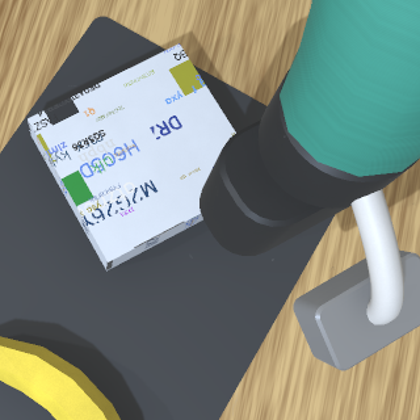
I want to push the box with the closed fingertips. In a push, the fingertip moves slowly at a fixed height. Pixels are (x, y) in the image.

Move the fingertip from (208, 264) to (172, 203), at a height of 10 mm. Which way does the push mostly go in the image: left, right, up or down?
up

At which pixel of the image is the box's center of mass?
(143, 155)

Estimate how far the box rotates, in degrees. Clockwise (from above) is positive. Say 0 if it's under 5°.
0
